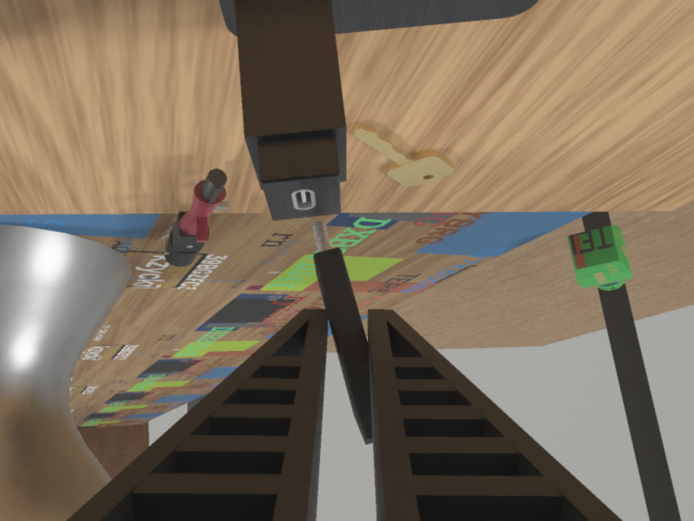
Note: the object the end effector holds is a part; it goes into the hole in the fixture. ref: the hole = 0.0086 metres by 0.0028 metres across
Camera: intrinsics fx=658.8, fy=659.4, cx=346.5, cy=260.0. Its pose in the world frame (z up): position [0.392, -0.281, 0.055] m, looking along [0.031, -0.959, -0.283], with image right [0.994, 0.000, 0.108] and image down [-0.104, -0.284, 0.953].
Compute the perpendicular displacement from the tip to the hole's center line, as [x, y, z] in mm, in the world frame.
[-2.2, 11.6, 0.0]

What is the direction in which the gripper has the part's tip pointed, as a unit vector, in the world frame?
[-0.15, -0.09, -0.98]

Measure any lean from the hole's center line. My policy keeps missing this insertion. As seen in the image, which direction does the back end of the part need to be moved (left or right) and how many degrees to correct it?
Left, 8.7 degrees

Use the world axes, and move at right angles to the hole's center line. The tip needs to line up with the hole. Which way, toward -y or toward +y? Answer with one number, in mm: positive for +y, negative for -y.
12

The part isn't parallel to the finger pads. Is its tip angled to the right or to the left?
left

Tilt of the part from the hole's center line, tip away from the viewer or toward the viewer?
away

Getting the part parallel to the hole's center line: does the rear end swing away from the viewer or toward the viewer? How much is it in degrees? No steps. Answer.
5.3° away

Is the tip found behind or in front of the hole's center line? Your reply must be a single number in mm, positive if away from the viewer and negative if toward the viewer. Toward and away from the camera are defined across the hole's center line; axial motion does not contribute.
12

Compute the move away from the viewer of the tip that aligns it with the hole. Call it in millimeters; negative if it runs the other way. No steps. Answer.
-12
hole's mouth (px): [303, 199]
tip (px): [319, 229]
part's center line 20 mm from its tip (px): [344, 320]
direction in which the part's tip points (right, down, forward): [-0.26, -0.90, 0.36]
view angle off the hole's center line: 68.0°
